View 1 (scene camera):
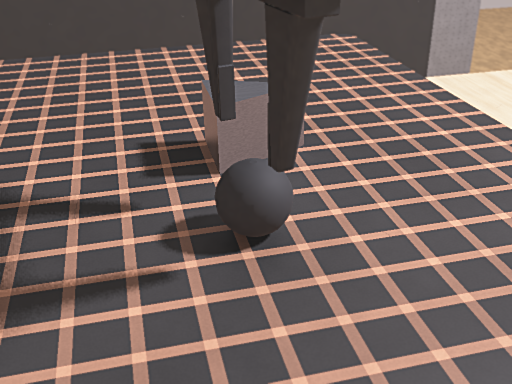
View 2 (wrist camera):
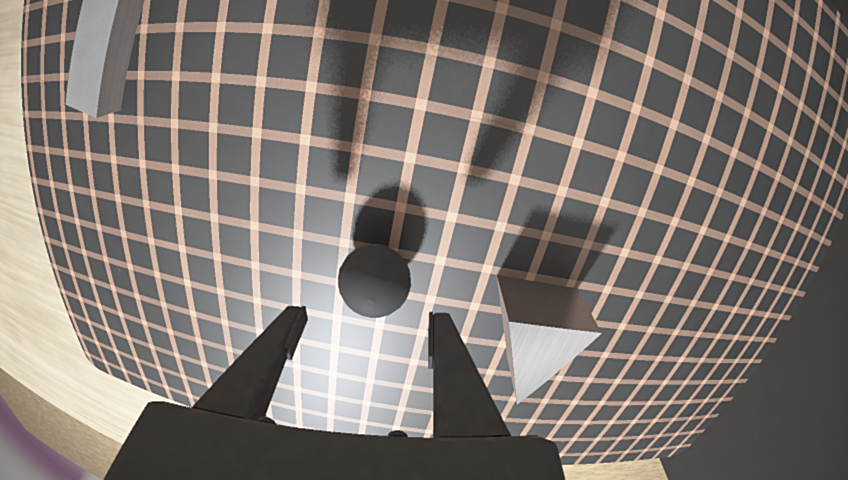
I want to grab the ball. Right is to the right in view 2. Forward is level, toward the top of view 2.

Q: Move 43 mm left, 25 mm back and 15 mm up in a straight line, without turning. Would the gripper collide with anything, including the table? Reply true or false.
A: false
